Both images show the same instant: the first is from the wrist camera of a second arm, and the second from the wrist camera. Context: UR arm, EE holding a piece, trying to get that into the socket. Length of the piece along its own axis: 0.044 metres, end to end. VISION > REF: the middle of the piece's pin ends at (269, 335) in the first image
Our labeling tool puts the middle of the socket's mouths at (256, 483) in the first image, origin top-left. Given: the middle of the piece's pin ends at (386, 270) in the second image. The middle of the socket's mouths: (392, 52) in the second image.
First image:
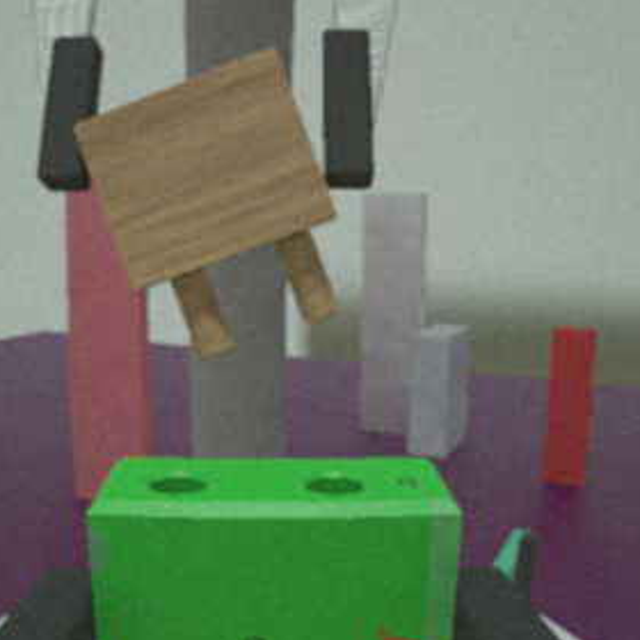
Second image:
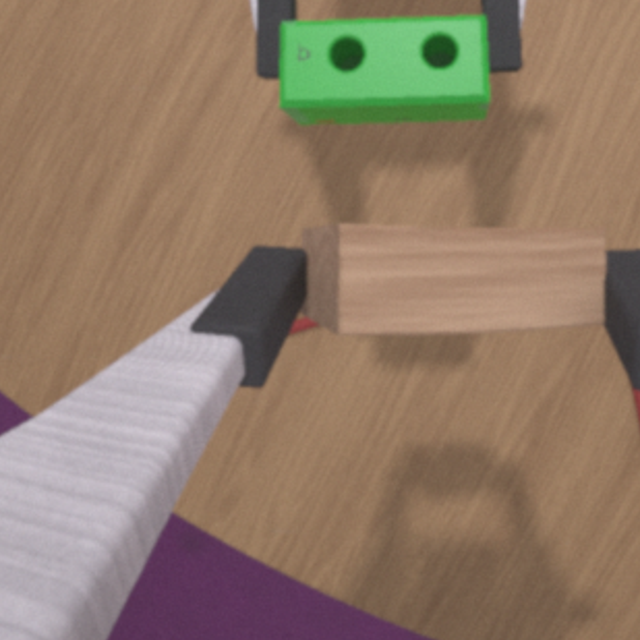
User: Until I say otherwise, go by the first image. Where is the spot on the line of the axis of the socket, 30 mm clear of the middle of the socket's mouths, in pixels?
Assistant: (255, 233)

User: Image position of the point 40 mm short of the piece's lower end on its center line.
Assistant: (187, 114)

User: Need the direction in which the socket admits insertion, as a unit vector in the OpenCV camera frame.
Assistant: [0.00, 0.99, 0.12]

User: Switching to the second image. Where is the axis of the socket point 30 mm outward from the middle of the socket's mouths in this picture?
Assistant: (379, 5)

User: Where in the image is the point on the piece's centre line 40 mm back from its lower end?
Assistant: (469, 279)

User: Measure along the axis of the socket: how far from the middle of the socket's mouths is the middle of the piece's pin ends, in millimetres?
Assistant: 10.9 mm

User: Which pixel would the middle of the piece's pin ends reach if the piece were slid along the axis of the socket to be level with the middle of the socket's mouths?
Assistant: (391, 268)

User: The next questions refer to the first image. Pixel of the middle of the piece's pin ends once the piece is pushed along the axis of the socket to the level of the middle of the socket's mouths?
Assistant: (269, 398)

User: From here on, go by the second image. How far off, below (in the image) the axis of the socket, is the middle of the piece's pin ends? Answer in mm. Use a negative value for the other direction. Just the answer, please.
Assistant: 43.1

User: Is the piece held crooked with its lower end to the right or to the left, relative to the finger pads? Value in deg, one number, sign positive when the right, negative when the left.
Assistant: -20

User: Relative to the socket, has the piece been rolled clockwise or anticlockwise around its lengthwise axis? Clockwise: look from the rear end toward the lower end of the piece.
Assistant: Clockwise

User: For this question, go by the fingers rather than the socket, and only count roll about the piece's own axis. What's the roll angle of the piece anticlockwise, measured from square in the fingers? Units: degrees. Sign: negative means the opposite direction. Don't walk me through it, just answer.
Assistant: 0

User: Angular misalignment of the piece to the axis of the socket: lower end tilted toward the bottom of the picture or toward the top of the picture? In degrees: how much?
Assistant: Down, 1 deg

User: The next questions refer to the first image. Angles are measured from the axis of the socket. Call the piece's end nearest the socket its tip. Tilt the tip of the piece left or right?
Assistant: Left

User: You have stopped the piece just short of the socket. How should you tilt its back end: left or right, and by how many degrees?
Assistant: Right, 20°
